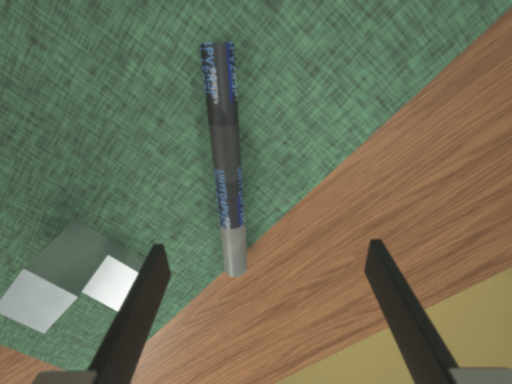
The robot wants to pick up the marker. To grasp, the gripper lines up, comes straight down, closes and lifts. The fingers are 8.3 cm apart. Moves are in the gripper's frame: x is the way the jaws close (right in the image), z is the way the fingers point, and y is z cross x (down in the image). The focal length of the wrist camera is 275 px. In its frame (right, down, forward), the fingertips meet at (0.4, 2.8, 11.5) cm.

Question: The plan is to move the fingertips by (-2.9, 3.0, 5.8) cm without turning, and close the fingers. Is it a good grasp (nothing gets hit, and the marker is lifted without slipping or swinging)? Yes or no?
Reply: Yes
